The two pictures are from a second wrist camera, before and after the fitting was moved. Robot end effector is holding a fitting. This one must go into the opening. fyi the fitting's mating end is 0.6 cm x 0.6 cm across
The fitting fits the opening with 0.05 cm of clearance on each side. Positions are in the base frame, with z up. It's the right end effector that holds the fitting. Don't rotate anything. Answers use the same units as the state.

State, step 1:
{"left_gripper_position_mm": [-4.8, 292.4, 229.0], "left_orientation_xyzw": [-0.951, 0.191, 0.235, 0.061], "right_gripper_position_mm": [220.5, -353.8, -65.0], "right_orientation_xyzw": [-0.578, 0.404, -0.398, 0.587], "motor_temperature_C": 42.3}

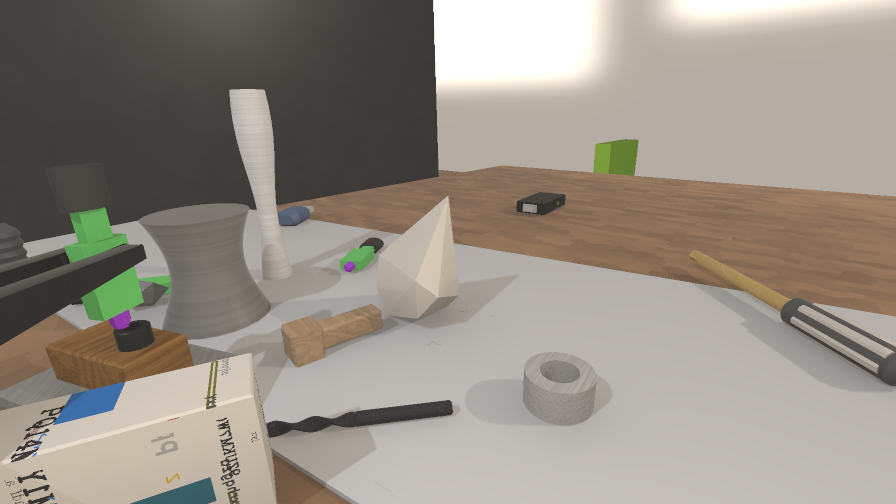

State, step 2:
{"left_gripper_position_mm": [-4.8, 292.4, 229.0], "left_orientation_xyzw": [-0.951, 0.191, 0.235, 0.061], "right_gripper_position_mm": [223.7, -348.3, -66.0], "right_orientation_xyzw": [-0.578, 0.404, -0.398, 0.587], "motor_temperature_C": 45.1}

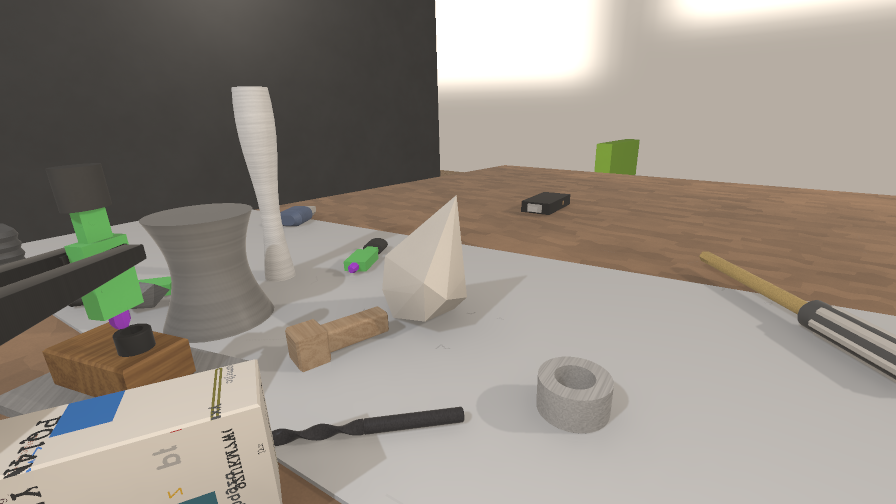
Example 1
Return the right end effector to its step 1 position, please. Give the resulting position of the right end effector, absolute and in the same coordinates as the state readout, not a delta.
[220.5, -353.8, -65.0]

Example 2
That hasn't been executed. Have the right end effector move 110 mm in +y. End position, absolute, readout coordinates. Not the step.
[223.7, -238.3, -66.0]
